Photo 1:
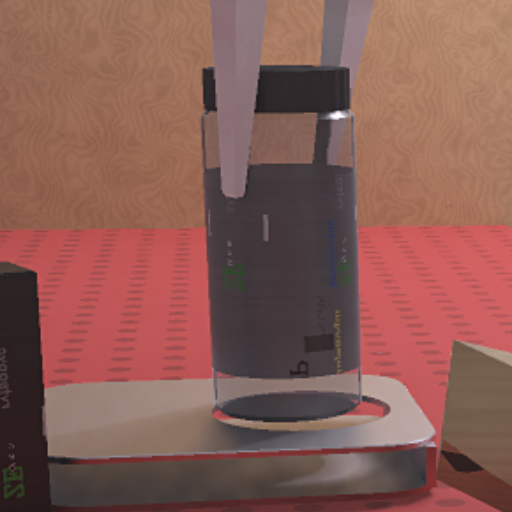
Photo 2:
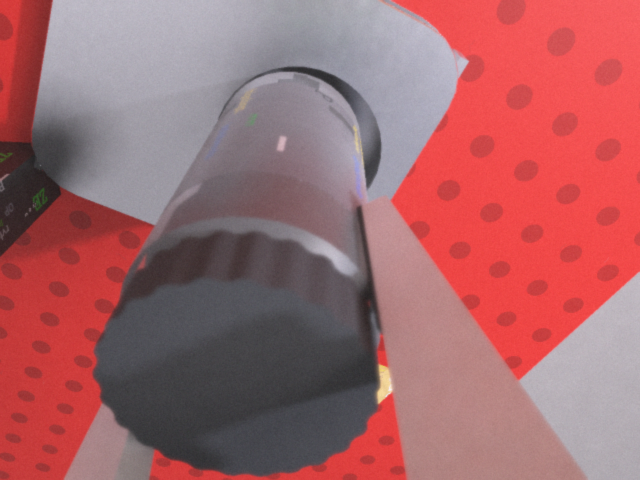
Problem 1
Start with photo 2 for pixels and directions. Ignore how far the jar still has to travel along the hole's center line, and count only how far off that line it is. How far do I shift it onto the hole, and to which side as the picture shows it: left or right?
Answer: 3.0 mm to the right
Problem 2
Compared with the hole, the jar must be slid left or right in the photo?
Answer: Right
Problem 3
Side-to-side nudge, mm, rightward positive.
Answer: 3.0 mm
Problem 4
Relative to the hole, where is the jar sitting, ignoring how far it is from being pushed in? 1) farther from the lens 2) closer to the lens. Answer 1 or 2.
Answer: 2
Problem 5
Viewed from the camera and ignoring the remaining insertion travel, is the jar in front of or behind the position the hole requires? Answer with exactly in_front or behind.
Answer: in_front
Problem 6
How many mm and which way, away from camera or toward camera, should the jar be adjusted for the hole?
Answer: 3.3 mm away from the camera.
